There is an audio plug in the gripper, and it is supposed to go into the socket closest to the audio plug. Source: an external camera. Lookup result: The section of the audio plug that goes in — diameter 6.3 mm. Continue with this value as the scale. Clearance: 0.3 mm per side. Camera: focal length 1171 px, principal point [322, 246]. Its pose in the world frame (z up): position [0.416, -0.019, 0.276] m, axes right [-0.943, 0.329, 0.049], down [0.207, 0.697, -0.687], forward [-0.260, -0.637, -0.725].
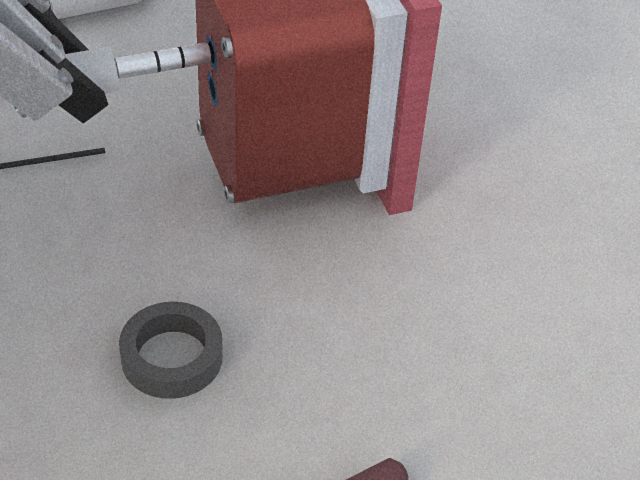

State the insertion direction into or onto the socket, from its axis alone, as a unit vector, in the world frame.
[-1.00, 0.00, 0.00]

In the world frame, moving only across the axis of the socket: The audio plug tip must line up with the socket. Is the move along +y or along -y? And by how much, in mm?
0.0 mm

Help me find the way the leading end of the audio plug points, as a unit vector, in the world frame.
[-1.00, -0.01, 0.00]

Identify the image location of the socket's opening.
[211, 52]

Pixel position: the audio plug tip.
[211, 52]

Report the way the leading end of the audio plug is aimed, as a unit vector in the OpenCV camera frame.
[0.94, -0.21, 0.26]

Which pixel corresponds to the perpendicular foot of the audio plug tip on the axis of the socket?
[211, 52]

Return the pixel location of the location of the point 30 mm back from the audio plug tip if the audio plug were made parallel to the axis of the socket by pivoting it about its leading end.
[113, 68]

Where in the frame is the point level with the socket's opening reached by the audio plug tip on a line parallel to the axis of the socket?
[211, 52]
